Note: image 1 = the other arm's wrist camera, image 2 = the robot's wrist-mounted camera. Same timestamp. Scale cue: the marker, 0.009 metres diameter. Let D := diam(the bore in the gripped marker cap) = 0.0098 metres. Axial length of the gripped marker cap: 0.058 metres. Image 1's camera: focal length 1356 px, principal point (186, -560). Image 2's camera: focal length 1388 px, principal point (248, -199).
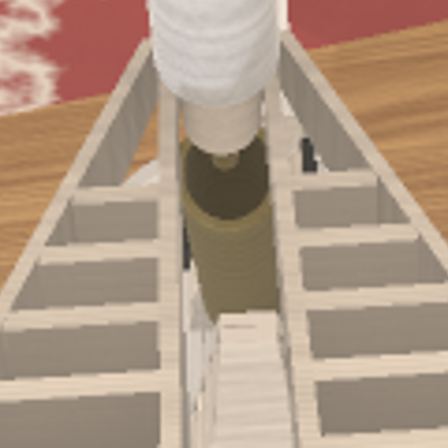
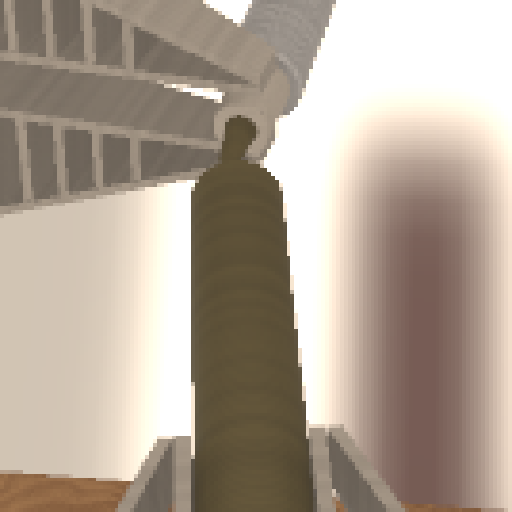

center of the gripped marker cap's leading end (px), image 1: (228, 170)
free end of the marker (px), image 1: (224, 157)
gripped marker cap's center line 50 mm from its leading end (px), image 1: (241, 275)
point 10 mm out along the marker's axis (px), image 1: (229, 211)
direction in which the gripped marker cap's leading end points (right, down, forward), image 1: [-0.06, -0.68, -0.73]
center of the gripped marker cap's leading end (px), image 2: (236, 197)
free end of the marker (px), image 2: (228, 160)
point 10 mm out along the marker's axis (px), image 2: (208, 209)
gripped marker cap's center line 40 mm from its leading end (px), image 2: (251, 451)
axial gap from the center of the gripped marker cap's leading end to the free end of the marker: 7.1 mm
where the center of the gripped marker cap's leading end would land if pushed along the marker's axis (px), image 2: (250, 162)
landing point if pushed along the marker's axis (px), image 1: (225, 131)
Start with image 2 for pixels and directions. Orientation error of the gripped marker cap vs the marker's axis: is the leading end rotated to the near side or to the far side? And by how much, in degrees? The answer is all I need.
far side, 6 degrees
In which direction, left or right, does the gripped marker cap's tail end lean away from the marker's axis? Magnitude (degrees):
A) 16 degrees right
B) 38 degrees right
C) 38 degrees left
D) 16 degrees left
A
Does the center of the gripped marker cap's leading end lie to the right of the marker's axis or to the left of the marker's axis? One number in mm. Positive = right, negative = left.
2.7
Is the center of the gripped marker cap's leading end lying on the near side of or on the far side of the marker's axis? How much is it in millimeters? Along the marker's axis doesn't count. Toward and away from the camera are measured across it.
near side, 1.1 mm
